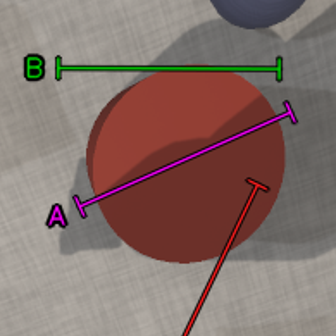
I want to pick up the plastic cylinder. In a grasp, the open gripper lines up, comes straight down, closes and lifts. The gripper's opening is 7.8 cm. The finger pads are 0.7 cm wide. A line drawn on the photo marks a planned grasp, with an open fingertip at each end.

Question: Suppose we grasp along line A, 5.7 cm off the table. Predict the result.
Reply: It's held firmly, and lifts cleanly.
